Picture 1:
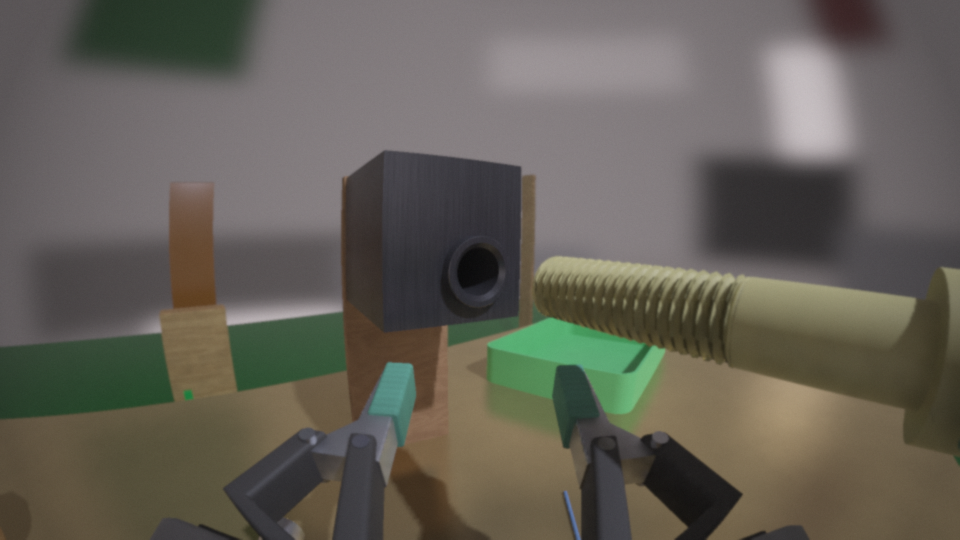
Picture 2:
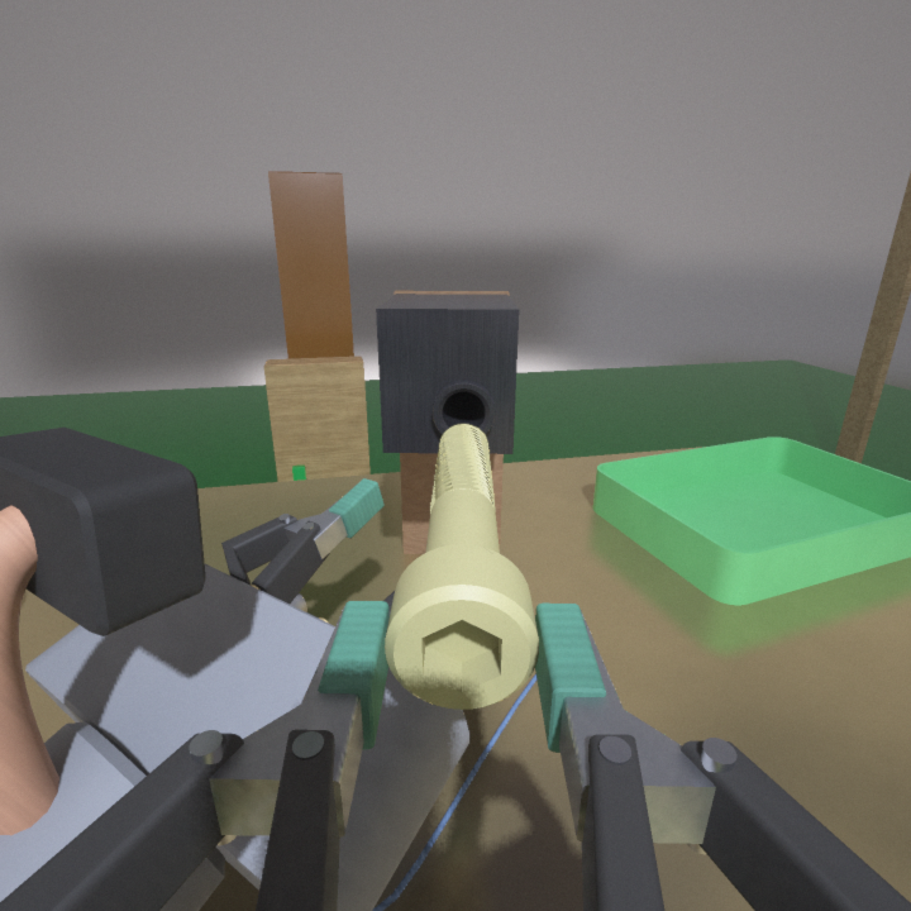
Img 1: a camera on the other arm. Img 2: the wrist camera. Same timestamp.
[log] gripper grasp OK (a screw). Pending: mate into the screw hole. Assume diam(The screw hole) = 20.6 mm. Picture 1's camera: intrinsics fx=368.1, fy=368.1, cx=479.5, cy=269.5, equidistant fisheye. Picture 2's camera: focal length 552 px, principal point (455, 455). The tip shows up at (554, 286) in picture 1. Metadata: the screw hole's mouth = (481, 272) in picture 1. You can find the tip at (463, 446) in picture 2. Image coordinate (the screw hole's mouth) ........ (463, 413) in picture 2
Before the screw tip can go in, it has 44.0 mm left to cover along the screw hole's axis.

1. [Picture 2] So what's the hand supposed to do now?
It's lined up and straight, so slide it straight in.
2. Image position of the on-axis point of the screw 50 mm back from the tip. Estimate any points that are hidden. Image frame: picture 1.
(700, 314)
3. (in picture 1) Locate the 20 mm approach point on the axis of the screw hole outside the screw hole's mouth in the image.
(509, 277)
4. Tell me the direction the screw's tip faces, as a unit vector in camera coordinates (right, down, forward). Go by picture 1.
[-0.52, -0.09, 0.85]
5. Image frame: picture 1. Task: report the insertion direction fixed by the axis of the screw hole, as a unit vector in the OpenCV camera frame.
[-0.52, -0.09, 0.85]
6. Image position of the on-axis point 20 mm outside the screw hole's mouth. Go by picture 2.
(463, 427)
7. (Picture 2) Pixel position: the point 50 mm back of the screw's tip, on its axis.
(463, 501)
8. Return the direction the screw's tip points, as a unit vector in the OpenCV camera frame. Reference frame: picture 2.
[0.02, -0.36, 0.93]
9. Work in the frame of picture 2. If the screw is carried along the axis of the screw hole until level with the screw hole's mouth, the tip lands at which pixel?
(463, 414)
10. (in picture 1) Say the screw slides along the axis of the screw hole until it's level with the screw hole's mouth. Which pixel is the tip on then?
(481, 272)
